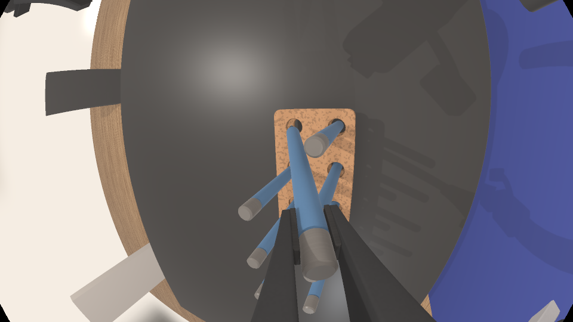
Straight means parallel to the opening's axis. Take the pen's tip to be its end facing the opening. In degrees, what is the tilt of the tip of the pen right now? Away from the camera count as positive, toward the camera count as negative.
+18°
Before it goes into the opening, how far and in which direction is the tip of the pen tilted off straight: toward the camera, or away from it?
18° away from the camera
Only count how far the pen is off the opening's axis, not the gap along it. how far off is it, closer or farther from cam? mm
closer, 3 mm
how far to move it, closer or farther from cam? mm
farther, 3 mm
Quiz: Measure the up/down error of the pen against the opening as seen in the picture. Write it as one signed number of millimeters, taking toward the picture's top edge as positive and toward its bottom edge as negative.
+2 mm
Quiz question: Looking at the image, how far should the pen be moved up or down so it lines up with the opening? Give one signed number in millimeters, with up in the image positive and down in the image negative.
-2 mm
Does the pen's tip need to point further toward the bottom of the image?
Yes
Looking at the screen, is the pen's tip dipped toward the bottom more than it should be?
No
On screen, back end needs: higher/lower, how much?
Higher, 16°
